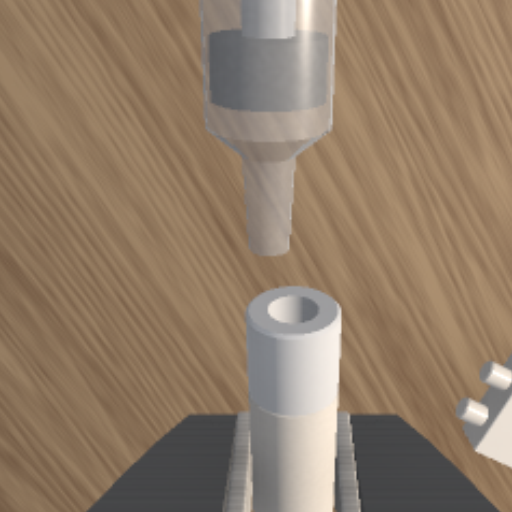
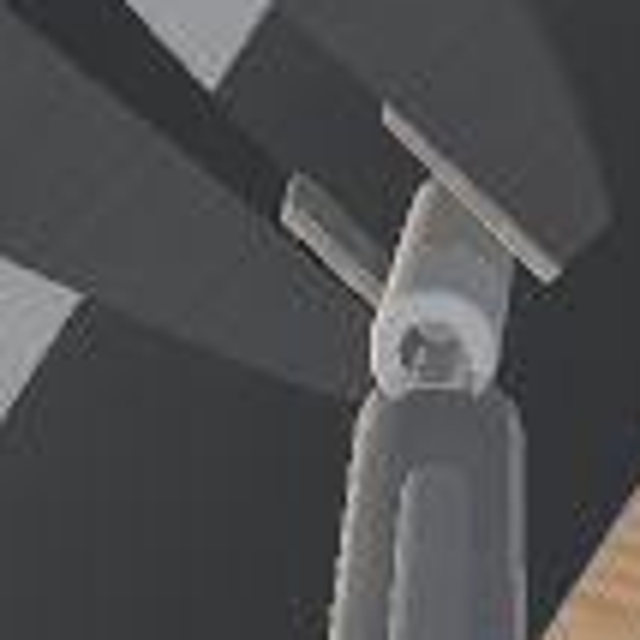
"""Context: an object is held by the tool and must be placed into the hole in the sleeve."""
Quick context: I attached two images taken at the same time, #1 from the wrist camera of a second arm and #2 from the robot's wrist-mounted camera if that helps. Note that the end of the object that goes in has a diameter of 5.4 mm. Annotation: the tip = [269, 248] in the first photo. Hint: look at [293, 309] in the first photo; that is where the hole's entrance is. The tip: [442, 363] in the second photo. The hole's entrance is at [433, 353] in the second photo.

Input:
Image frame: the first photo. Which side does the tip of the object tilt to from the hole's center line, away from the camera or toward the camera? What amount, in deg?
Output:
Toward, 5°
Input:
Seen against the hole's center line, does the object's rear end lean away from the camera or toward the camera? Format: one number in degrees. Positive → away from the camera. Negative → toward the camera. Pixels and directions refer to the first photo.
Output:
5
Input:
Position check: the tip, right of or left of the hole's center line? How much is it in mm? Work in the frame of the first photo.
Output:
Left, 2.7 mm
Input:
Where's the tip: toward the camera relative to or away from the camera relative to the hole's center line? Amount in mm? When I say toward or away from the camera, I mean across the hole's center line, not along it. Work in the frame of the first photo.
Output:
Toward, 0.5 mm
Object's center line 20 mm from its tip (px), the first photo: [268, 56]
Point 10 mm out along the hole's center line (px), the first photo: [293, 231]
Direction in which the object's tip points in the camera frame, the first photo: [-0.01, 0.89, 0.45]
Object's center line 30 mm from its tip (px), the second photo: [432, 552]
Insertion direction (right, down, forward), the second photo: [0.10, -0.51, 0.86]
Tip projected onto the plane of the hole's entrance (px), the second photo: [450, 328]
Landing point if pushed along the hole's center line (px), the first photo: [270, 312]
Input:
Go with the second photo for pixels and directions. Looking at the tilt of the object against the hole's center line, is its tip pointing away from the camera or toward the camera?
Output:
Toward
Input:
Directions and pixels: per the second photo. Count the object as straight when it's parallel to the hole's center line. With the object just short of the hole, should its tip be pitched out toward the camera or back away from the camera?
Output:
Back away from the camera
